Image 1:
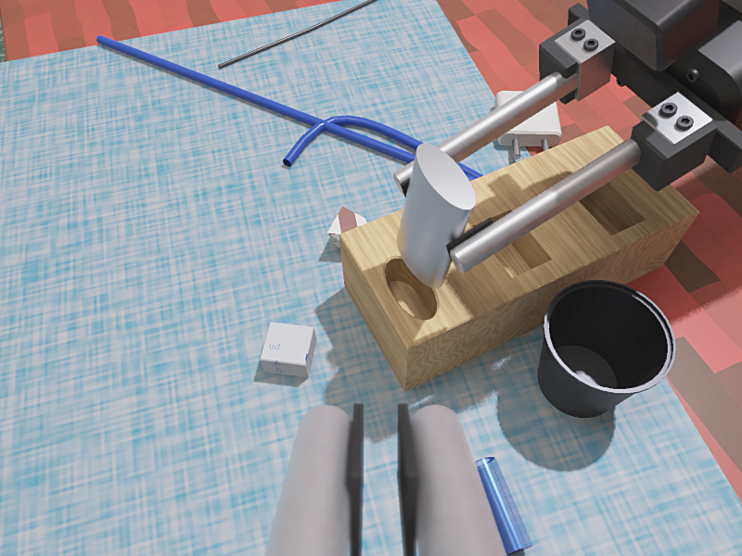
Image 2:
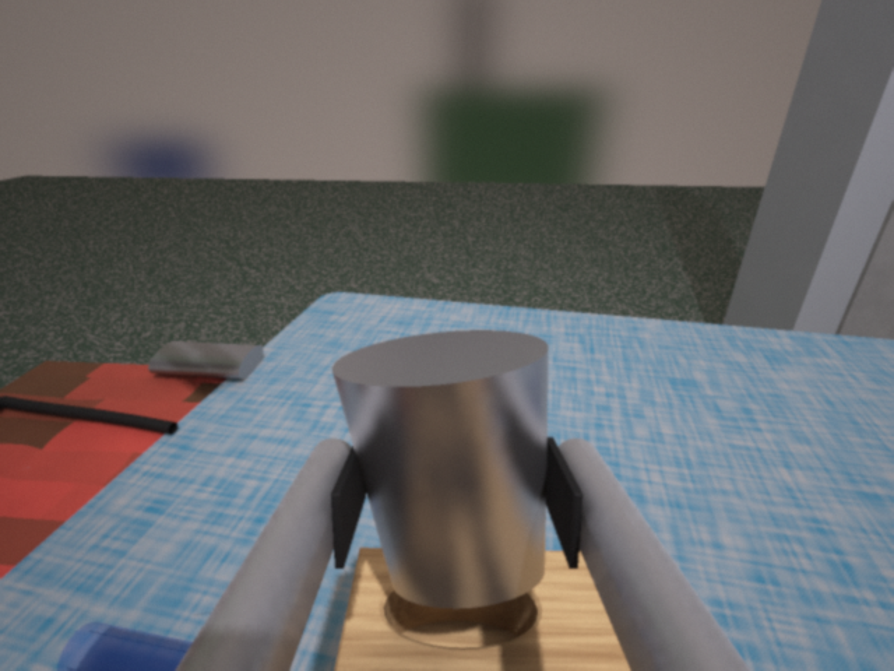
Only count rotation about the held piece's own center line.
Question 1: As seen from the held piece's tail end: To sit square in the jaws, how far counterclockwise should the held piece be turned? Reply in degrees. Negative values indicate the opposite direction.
-1.9
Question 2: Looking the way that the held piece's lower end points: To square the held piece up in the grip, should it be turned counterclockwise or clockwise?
clockwise
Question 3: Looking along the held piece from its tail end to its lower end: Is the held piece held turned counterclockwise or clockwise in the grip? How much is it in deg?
counterclockwise, 1.9°
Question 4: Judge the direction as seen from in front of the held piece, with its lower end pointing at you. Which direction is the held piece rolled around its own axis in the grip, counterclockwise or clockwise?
clockwise
